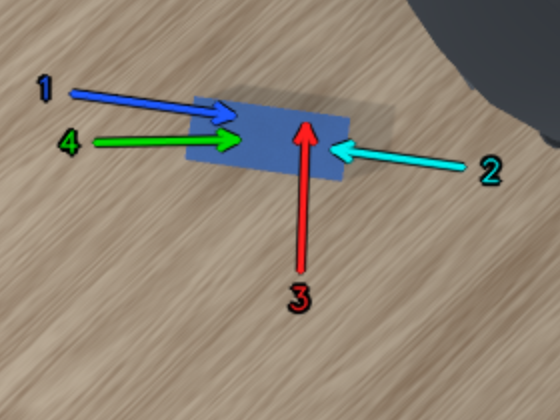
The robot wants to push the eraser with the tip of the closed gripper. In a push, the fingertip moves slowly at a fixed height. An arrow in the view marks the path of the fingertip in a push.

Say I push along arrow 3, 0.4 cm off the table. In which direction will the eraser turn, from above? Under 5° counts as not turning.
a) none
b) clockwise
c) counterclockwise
c
